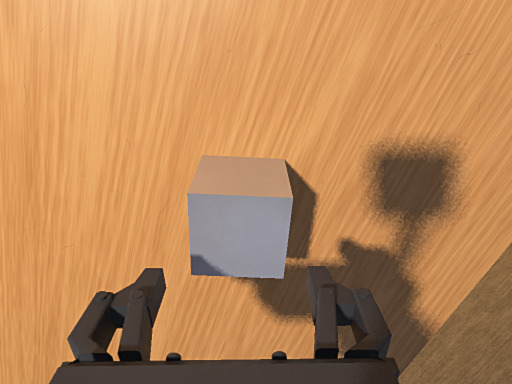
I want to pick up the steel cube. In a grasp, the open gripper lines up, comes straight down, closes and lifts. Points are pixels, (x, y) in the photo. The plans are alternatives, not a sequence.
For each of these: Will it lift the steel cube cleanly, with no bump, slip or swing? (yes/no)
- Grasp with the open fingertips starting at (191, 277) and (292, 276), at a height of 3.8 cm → no
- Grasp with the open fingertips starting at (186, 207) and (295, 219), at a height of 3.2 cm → yes
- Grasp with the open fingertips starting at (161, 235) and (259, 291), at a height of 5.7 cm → no
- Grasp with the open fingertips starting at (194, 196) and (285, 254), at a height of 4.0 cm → no
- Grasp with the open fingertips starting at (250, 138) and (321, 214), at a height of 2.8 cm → no
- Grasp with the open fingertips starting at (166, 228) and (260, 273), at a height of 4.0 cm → no
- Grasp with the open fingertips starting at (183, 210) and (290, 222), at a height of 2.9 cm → yes
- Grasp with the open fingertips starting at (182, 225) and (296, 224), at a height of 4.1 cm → yes
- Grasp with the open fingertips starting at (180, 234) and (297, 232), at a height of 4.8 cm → yes
